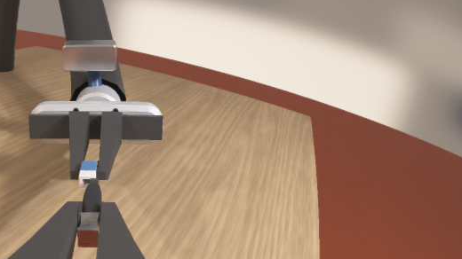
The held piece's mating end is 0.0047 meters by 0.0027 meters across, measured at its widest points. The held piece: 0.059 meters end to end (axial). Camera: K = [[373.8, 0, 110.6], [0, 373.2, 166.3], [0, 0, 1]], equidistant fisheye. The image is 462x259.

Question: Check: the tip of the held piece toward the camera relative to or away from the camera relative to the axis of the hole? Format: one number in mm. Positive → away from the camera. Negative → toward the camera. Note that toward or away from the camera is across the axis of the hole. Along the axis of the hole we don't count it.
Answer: -2.3
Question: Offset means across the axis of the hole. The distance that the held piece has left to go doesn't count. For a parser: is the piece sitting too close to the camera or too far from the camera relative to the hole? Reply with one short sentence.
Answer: It is too close to the camera.
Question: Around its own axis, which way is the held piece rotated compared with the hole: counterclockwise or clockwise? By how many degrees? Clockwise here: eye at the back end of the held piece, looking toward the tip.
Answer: Hard to tell from this view: somewhere between 13 deg clockwise and 17 deg counterclockwise. A closer look or another angle would help.
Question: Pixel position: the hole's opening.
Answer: (87, 182)
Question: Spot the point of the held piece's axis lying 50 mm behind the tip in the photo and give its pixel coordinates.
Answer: (89, 227)
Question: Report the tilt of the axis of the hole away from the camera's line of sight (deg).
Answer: 24 deg
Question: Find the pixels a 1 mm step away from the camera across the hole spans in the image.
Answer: 1.7
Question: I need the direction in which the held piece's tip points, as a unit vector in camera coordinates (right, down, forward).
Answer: [0.00, -0.36, 0.93]
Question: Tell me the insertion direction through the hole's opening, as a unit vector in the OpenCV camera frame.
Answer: [0.00, -0.36, 0.93]
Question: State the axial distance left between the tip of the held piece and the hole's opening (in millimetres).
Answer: 0.9 mm
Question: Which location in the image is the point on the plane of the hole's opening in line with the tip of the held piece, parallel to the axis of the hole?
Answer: (94, 178)
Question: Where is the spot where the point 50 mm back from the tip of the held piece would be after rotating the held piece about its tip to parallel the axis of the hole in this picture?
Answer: (90, 227)
